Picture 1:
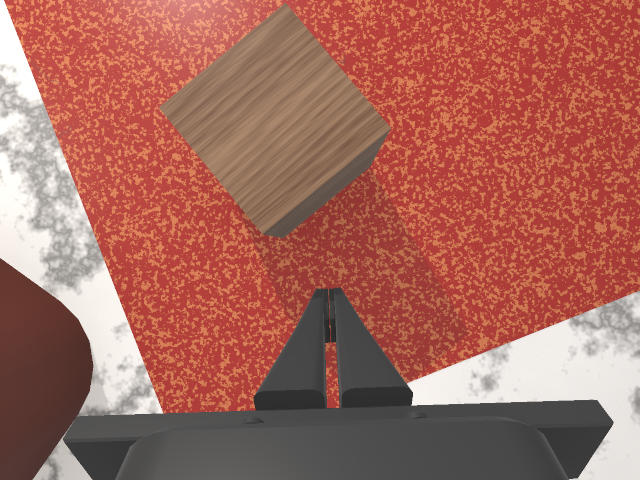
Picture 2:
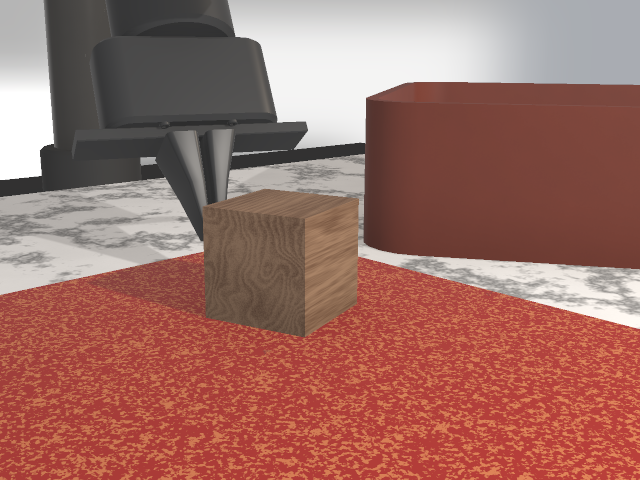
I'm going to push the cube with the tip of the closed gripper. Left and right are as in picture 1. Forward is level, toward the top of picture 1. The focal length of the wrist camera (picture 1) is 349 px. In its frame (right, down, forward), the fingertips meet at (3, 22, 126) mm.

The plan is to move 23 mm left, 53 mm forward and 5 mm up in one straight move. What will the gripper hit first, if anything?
The cube

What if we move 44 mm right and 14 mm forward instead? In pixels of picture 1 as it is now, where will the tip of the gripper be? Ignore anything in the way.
(450, 261)

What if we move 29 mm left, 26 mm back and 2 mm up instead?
(248, 374)

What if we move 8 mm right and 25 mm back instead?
(351, 371)
